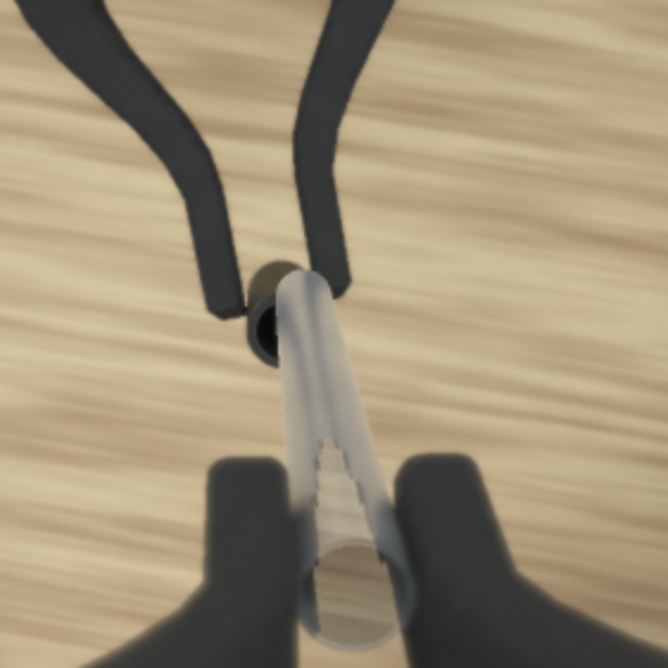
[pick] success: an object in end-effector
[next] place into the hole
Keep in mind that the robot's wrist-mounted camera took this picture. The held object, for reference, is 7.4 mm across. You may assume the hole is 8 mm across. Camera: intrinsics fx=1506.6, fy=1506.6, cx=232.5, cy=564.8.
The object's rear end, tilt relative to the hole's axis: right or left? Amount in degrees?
0 degrees
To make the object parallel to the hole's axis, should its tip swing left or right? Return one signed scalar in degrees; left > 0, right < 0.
0
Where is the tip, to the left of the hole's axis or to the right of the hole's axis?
Right
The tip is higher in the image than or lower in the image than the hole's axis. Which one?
Higher
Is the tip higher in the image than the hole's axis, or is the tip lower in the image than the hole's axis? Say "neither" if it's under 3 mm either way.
Higher
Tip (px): x=303, y=297
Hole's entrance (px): x=284, y=331
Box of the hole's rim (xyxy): [256, 302, 312, 359]
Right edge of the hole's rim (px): x=312, y=331
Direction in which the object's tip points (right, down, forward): [0.02, -0.33, 0.94]
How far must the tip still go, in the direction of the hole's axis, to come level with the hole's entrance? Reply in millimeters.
Unclear from nearly end-on: about 0 to 21 mm. A side view would settle it.
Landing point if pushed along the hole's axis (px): x=300, y=282
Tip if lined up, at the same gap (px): x=286, y=349
